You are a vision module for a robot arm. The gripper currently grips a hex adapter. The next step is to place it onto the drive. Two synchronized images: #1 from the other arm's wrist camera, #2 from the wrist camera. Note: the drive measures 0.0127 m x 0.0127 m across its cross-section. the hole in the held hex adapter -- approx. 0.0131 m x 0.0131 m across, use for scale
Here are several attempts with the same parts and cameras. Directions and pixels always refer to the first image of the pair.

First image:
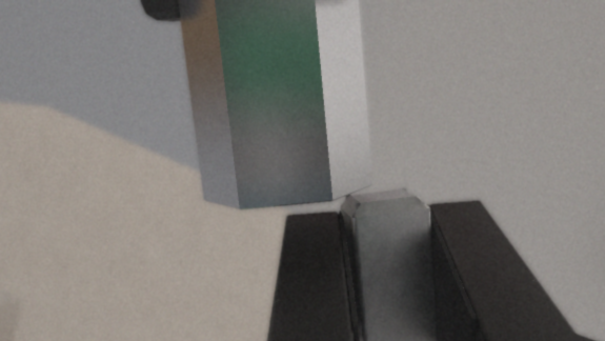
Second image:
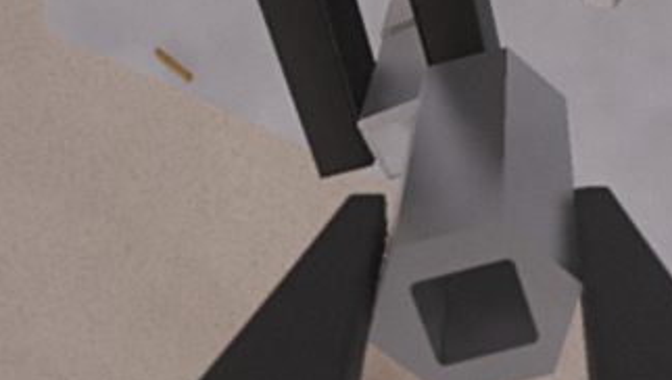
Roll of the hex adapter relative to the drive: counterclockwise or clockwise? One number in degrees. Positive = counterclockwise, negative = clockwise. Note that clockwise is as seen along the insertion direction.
-7
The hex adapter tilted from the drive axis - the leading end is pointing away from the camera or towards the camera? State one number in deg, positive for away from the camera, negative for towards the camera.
0
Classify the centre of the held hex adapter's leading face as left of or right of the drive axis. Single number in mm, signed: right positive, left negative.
-15.0
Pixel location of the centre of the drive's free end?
(382, 195)
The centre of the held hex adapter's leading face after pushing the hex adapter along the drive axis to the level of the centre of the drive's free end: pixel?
(289, 207)

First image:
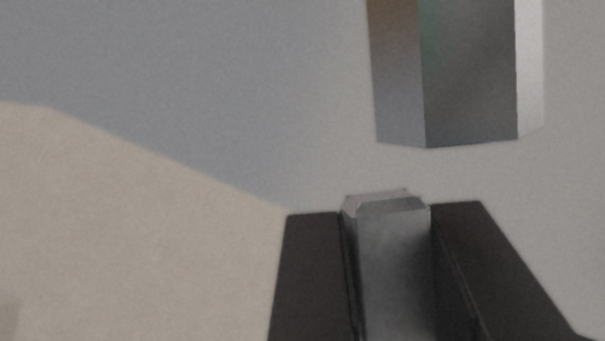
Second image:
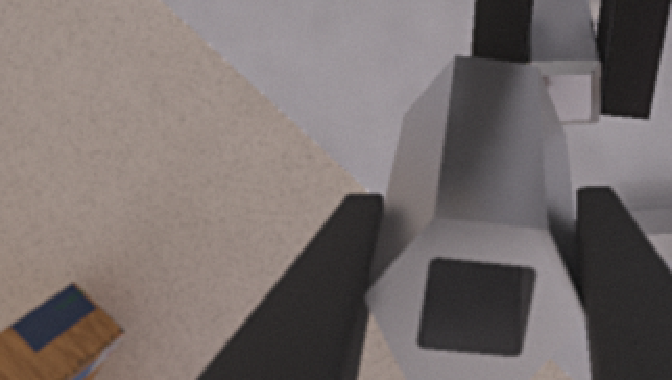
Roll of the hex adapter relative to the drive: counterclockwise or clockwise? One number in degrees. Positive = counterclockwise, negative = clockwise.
-9
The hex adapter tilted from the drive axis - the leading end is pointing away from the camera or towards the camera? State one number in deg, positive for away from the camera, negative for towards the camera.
+2
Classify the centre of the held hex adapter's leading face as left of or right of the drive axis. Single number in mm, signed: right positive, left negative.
+13.2
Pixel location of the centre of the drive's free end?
(382, 195)
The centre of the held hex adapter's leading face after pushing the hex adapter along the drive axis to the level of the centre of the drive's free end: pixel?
(462, 185)

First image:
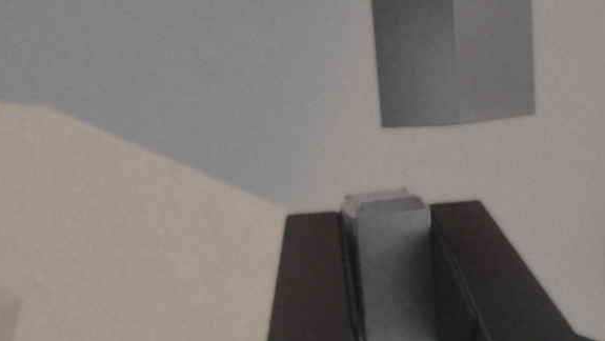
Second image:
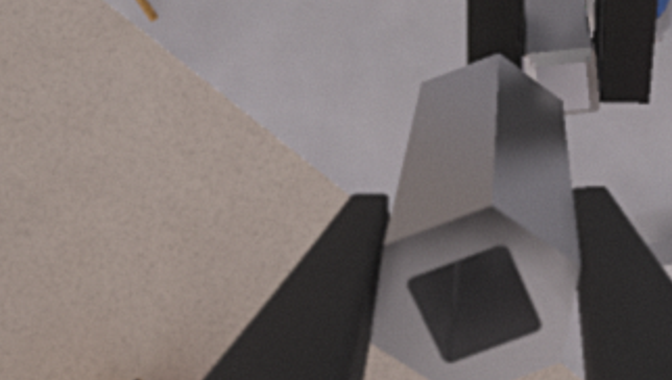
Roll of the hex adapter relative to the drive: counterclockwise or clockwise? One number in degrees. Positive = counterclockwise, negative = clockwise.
+15
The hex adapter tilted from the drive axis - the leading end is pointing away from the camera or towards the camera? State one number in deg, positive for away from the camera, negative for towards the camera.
0
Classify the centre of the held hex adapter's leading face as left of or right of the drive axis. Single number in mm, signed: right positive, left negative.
+12.7
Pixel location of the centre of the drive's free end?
(382, 195)
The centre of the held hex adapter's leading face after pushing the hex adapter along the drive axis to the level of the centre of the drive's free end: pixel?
(459, 184)
